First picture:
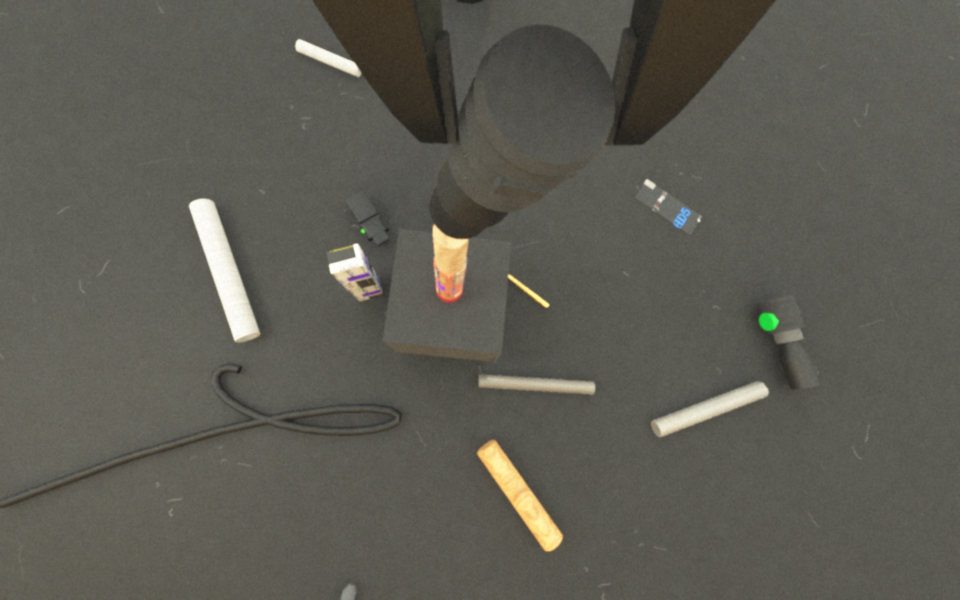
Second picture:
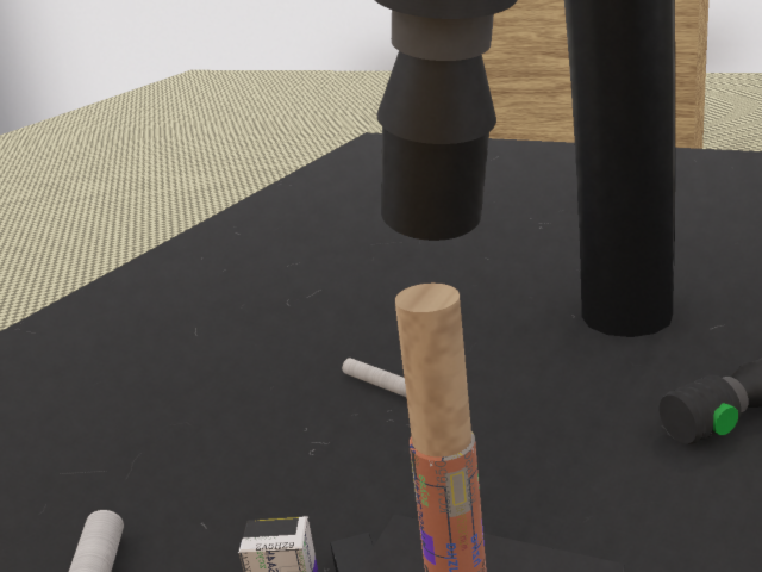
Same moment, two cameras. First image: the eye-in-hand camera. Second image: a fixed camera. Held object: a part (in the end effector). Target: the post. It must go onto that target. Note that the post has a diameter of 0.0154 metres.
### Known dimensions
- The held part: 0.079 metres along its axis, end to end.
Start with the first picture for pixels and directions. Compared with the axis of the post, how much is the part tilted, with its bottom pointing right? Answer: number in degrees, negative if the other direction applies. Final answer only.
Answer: -11
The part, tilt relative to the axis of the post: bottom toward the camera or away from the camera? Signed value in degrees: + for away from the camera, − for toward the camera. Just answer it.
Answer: 8
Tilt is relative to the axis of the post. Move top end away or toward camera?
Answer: away
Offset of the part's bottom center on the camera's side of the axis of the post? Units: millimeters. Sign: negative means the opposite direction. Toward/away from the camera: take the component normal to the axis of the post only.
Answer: -0.4
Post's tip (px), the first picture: (451, 231)
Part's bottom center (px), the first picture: (459, 209)
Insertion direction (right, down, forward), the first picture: [-0.08, 0.21, 0.98]
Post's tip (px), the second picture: (427, 297)
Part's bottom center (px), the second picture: (430, 213)
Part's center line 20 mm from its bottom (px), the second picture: (435, 133)
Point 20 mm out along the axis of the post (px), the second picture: (418, 219)
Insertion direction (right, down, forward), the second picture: [0.12, 0.90, 0.42]
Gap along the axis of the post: 21.4 mm
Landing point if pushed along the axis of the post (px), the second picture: (439, 297)
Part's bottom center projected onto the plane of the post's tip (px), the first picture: (458, 230)
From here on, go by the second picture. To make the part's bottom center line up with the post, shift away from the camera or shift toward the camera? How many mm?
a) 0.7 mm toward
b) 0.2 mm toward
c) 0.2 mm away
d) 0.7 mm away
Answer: d
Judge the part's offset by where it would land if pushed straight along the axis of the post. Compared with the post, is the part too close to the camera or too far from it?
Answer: Too close
